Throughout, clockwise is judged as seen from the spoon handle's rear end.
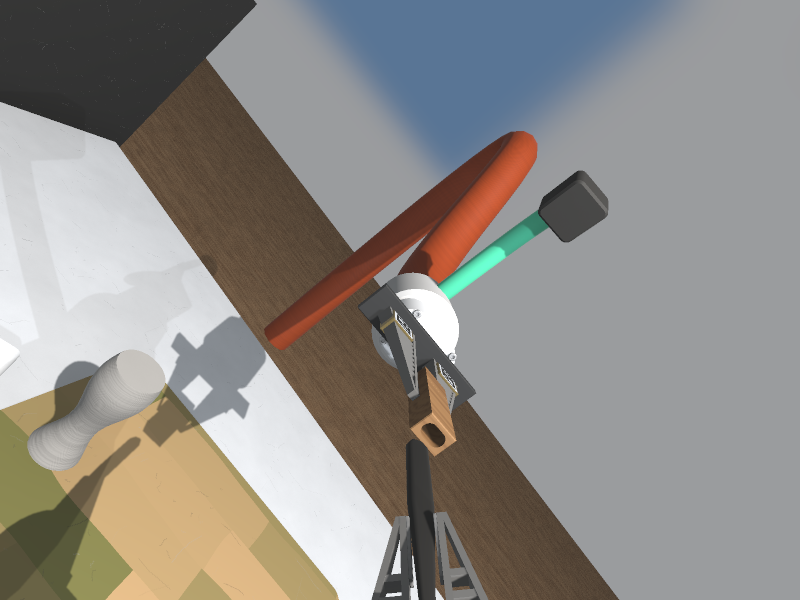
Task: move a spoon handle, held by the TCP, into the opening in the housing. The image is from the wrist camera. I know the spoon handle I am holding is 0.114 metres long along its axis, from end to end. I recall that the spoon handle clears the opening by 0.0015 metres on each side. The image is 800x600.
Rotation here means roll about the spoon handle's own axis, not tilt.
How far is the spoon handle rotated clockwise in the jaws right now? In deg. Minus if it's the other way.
26

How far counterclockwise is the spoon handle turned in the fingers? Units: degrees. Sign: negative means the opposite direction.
-26
